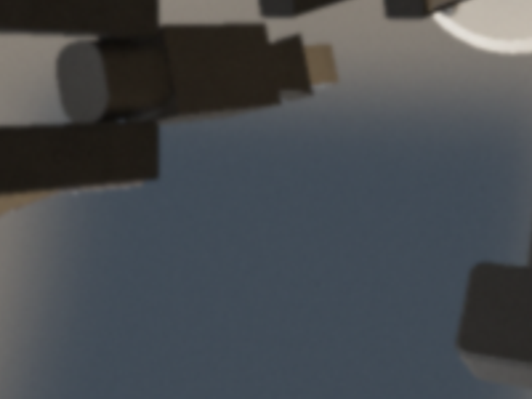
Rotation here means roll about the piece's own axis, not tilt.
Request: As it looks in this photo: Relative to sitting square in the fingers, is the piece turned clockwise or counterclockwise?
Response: counterclockwise

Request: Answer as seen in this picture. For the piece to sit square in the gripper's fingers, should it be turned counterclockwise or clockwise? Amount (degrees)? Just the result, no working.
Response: clockwise, 12°

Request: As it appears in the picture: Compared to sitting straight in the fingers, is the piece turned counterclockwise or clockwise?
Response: counterclockwise
